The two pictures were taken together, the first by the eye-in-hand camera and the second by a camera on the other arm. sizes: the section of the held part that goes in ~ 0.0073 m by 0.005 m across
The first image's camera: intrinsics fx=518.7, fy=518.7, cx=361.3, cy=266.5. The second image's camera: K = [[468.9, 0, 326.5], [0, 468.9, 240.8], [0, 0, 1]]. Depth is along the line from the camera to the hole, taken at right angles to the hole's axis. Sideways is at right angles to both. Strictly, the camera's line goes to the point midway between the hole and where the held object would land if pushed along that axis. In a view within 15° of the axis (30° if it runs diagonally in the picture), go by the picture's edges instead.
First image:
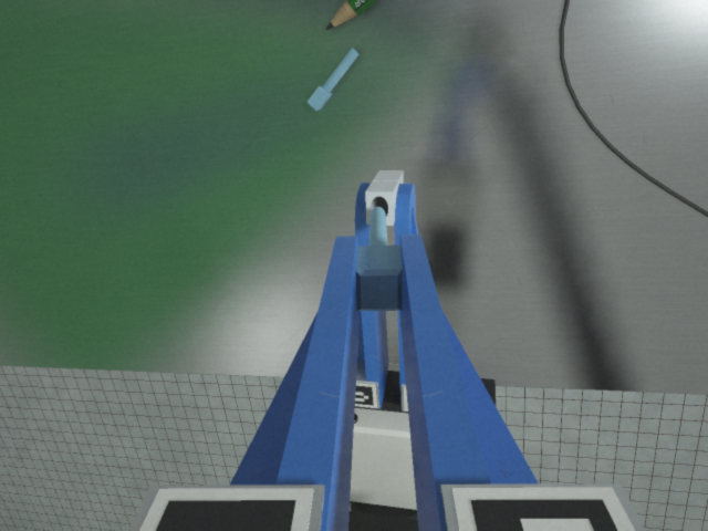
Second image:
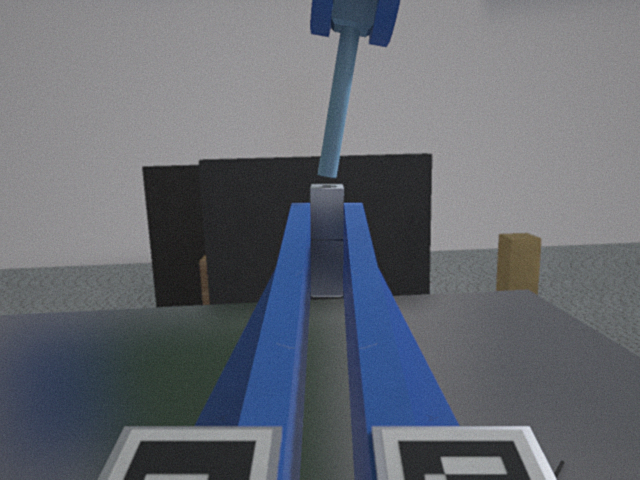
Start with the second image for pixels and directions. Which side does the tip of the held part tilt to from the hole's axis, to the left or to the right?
left
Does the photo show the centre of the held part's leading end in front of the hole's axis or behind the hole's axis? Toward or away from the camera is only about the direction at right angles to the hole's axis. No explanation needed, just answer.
in front
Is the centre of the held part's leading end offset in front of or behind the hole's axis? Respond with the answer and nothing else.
in front
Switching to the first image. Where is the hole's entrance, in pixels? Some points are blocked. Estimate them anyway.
(379, 208)
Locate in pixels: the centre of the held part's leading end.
(378, 217)
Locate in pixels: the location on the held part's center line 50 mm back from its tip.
(379, 286)
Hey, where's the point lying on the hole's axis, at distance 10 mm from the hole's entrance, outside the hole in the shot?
(374, 218)
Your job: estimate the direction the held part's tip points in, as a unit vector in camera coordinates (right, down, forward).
[0.02, -0.40, 0.92]
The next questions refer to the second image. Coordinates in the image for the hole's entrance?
(327, 186)
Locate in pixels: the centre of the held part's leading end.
(326, 175)
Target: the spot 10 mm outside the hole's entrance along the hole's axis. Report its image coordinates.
(327, 148)
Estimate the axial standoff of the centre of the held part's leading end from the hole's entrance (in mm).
3 mm
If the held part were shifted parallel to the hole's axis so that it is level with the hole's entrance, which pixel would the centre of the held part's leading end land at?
(326, 187)
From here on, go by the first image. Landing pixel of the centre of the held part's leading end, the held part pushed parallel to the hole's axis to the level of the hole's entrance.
(379, 214)
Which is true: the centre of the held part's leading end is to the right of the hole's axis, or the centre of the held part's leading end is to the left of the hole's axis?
right
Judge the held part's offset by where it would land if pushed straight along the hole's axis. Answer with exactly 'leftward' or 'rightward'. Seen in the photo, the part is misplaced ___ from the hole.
rightward
